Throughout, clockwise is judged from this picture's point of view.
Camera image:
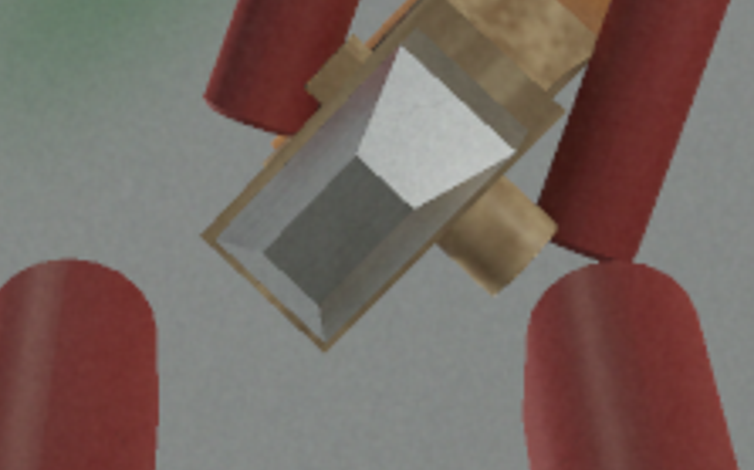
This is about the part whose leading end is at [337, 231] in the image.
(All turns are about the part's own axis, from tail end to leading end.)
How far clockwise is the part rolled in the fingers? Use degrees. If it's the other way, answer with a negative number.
24

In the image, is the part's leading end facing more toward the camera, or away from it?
Toward
